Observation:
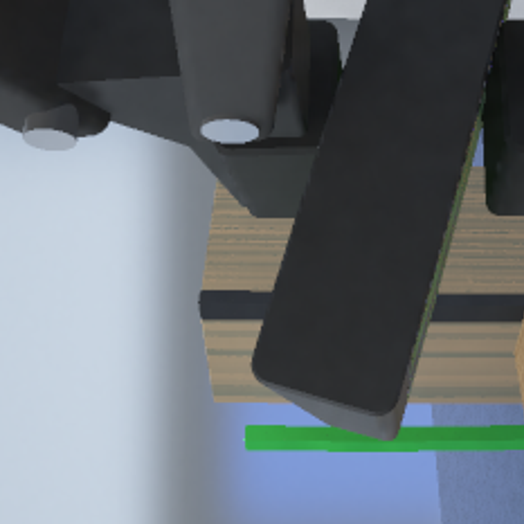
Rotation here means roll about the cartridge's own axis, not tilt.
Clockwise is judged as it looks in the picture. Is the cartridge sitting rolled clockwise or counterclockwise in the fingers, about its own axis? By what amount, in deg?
clockwise, 16 degrees
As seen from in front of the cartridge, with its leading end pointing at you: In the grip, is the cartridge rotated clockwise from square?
no
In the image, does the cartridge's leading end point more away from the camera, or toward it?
away
